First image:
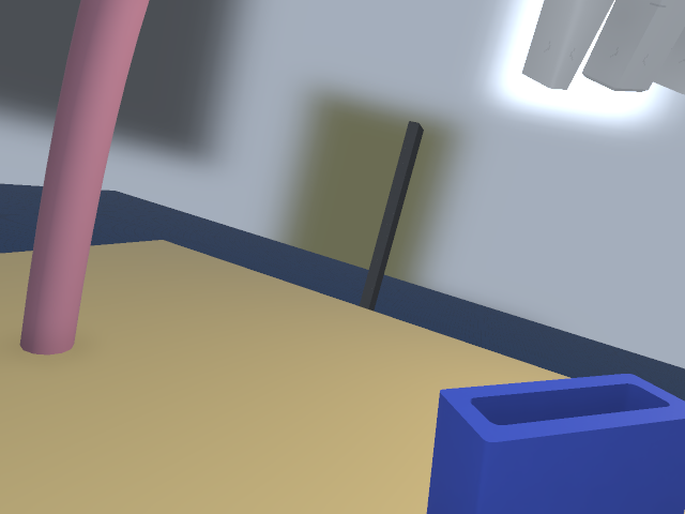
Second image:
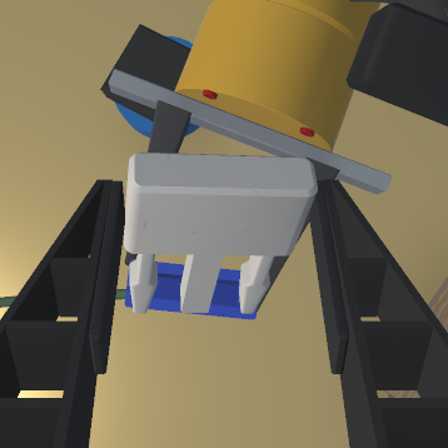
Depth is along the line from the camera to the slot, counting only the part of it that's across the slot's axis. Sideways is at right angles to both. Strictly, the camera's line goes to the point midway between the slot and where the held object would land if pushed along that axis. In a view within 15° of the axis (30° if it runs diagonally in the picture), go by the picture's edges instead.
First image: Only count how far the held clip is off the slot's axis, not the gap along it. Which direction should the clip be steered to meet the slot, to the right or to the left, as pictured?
It should be steered to the right.

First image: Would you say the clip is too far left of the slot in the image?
Yes

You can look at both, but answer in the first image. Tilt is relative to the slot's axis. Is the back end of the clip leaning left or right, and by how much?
Right, 18°

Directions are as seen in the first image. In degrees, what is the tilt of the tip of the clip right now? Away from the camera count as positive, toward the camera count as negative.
+21°

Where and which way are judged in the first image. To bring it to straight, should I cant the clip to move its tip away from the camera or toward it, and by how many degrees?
Tip toward the camera, 21°

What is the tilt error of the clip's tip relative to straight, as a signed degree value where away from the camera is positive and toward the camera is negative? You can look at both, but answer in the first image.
+21°

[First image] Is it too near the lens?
No

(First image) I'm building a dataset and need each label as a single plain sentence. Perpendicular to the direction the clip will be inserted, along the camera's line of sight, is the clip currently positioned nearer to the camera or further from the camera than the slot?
It is positioned further from the camera.
